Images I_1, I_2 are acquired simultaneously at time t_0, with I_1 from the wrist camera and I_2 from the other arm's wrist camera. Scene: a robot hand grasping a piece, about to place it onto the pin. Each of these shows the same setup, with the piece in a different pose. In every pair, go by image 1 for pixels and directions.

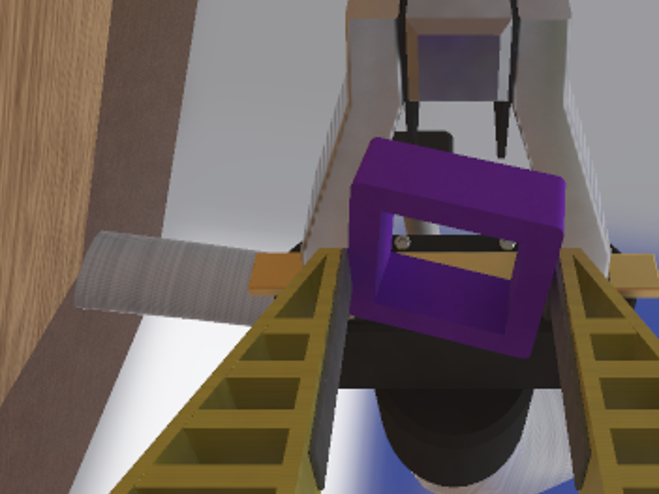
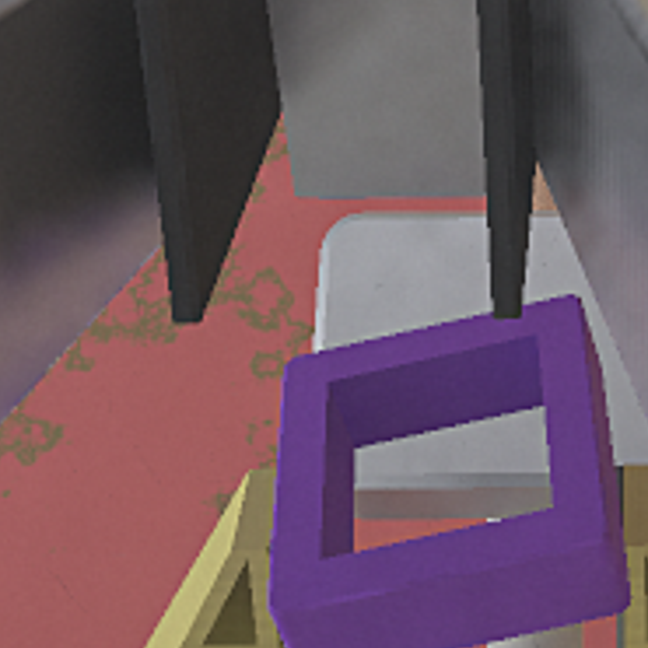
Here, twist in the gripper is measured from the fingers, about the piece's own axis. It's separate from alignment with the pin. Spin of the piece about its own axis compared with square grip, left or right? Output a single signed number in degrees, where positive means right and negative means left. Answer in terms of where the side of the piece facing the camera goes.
6
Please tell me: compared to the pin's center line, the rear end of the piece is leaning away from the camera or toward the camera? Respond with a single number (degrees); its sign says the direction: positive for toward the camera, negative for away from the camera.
2
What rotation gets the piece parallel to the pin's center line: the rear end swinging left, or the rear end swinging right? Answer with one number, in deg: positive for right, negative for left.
11
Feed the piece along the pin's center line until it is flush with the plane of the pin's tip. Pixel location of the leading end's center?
[455, 118]
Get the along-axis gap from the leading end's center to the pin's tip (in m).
0.0219

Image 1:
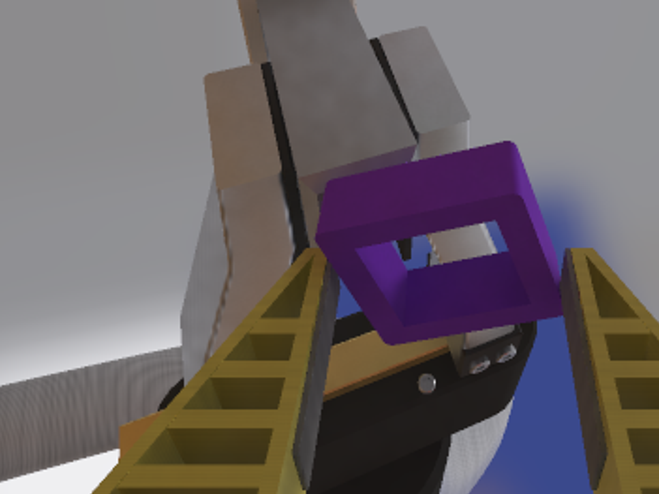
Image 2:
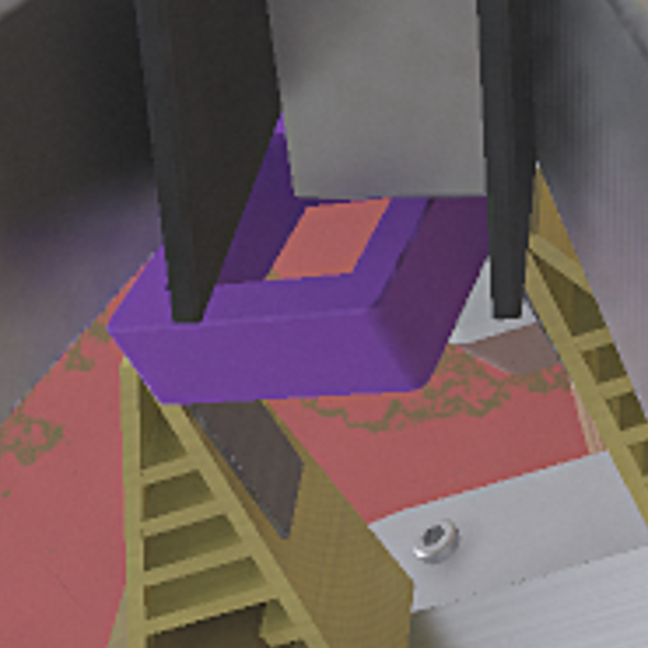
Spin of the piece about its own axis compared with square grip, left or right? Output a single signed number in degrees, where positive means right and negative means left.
-17
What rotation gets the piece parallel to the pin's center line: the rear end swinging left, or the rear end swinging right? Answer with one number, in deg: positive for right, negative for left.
21
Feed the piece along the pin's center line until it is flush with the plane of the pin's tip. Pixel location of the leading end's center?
[432, 191]
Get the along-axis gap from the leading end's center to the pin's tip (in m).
0.0058
